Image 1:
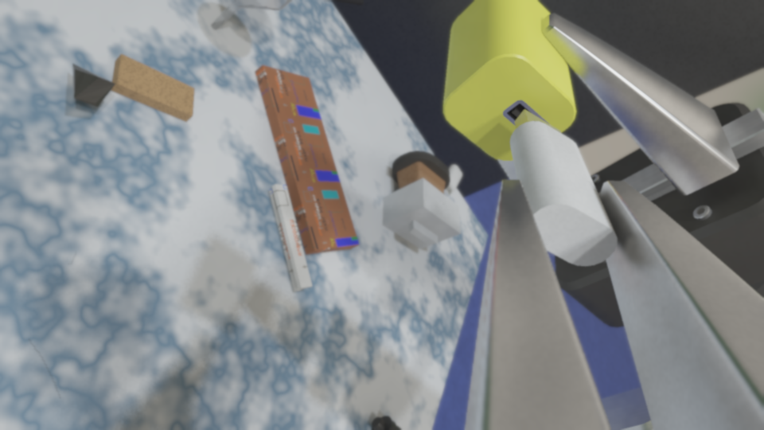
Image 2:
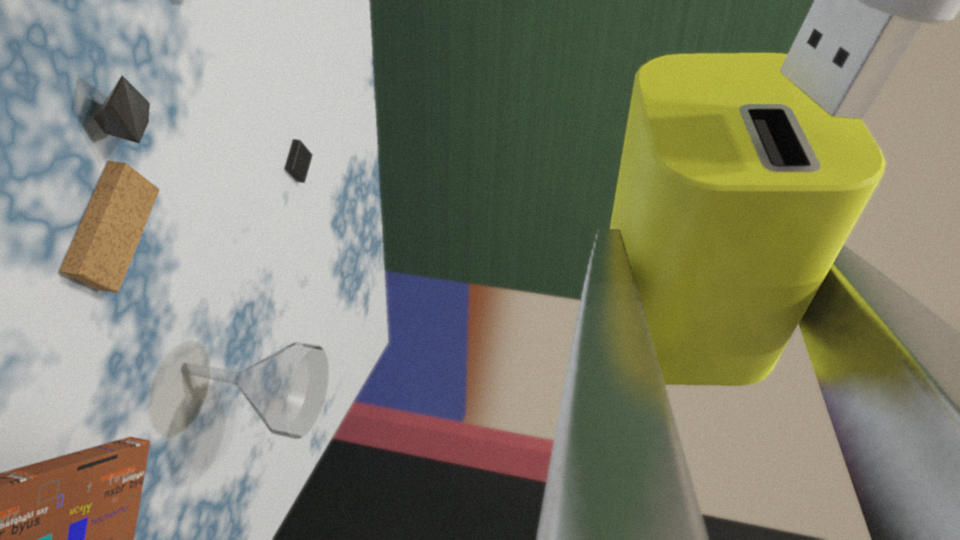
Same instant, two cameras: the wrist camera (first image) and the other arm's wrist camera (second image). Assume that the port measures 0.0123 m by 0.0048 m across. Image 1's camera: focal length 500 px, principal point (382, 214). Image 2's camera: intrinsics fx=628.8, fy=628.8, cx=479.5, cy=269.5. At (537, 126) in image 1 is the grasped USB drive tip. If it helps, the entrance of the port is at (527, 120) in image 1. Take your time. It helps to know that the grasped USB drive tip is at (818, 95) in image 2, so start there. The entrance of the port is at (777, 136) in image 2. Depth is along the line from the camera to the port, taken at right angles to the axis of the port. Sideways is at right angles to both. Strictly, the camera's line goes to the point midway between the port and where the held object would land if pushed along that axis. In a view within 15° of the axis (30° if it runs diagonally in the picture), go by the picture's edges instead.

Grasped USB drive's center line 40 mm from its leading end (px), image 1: (563, 210)
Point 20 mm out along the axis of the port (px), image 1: (531, 169)
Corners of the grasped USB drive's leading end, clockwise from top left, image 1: (524, 108), (560, 130), (549, 143), (513, 122)
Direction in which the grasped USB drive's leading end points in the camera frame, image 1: [0.12, -0.57, 0.81]
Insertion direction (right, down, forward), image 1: [0.14, -0.74, 0.66]
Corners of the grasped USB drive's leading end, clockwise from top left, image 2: (777, 71), (807, 74), (864, 120), (831, 117)
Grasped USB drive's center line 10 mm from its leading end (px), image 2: (864, 12)
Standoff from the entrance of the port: 6 mm
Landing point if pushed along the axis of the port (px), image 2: (802, 134)
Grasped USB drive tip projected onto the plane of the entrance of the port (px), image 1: (536, 113)
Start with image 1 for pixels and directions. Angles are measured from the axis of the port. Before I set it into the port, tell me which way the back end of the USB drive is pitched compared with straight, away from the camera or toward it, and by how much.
Toward the camera by 12°
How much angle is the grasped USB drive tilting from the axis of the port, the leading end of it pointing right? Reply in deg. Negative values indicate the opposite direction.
-5
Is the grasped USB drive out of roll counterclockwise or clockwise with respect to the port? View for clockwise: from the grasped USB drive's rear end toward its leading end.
Counterclockwise
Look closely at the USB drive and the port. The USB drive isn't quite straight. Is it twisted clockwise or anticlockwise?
anticlockwise
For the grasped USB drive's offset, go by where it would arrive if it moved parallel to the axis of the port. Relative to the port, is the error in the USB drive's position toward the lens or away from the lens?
Toward the lens
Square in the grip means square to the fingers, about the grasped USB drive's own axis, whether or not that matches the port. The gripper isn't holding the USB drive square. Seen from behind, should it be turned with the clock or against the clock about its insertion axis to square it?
It should be turned against the clock.
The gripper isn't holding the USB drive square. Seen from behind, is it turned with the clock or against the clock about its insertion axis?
It's turned with the clock.
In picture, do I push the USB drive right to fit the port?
No
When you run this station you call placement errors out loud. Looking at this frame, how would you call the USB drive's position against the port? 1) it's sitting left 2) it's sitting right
2
